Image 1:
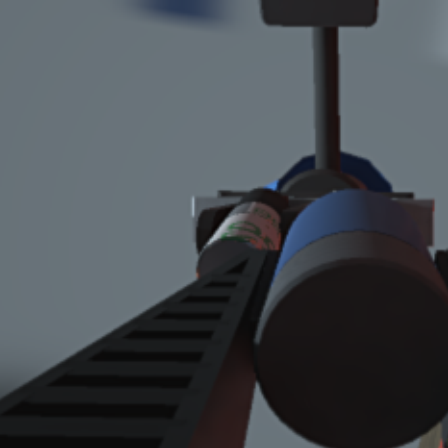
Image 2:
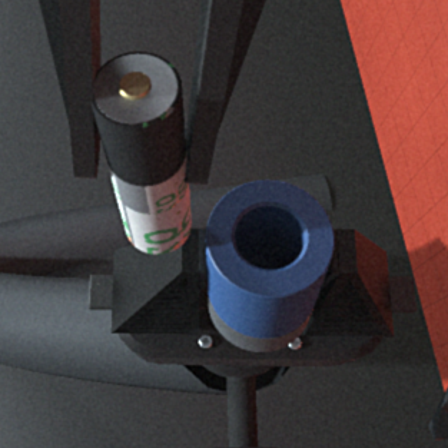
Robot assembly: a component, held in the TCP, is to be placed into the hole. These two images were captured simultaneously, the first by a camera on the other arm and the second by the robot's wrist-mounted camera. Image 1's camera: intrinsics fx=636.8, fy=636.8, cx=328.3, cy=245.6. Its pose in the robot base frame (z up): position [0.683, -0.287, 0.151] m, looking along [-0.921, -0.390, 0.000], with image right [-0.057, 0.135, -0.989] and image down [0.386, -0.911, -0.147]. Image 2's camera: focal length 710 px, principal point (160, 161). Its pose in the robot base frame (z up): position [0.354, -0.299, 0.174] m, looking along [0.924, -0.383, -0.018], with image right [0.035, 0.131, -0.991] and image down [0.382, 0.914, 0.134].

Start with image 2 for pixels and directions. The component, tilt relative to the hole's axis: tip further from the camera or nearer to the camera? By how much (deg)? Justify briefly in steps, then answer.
If it were straight, the component would be seen about 25° from end-on
It's seen about 25° from end-on
Its rear end leans 25 - 25 = 0°
=> 0 degrees

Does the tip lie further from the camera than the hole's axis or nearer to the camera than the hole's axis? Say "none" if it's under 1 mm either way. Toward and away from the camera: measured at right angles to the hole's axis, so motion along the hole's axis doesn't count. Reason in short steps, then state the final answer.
Image 2: tip at (158, 223), hole at (269, 235)
Image 1: tip at (232, 272), hole at (354, 258)
Let g be the gap along the axis, d the offset away from image 2's camera, and s the offset to the right in image 2
s ≈ -30.2 mm
In image 2 it looks -2.0 mm out along the axis: 0.4 g + 0.9 d + 0.18 s = -2.0
In image 1 it looks -1.6 mm out along the axis: 0.29 g - 0.95 d - 0.06 s = -1.6
Solving: g = 0.3 mm, d = 3.7 mm
=> Further

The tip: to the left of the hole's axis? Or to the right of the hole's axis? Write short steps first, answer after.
Tip at (158, 223), hole at (269, 235)
Gap along the axis ≈ 0.2 mm
Pushed straight in, it lands at (158, 224)
Its miss has a component of 111.0 px to the left
Scale that way ≈ 3.67 px/mm
Offset = 111.0 / 3.67 = 30.2 mm
=> Left

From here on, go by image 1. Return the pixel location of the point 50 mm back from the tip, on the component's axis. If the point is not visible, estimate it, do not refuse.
(258, 223)

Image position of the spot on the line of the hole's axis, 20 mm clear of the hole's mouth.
(352, 236)

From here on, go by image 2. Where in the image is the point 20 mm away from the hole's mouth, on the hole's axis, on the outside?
(274, 203)

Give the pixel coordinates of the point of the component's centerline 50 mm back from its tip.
(142, 128)

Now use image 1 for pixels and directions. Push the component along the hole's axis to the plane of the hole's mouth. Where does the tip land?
(232, 272)
